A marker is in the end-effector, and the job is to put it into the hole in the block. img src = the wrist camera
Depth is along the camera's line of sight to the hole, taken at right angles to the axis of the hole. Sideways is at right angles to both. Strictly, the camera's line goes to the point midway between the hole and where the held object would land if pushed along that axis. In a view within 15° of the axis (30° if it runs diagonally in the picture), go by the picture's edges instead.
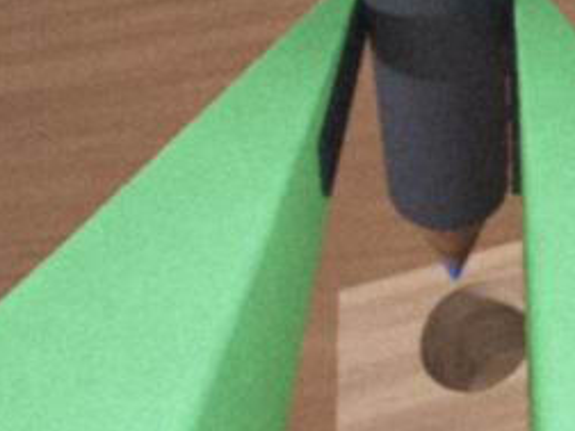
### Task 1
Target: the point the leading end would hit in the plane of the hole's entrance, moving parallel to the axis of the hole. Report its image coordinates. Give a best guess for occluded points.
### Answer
(469, 299)
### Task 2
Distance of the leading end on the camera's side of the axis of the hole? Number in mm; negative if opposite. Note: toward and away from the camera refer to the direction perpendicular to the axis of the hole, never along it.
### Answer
-5.9
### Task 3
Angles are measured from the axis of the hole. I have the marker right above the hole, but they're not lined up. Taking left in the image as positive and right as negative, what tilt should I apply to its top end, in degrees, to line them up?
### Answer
16°
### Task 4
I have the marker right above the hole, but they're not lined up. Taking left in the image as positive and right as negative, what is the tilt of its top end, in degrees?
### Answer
-16°
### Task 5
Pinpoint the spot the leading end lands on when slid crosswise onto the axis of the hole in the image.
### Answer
(460, 309)
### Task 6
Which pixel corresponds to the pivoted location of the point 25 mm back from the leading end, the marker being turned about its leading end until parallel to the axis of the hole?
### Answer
(393, 176)
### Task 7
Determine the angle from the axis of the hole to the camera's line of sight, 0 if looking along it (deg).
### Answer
36
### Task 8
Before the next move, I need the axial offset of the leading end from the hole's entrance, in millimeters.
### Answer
7.1
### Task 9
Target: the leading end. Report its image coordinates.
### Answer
(454, 274)
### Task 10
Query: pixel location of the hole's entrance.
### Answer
(476, 334)
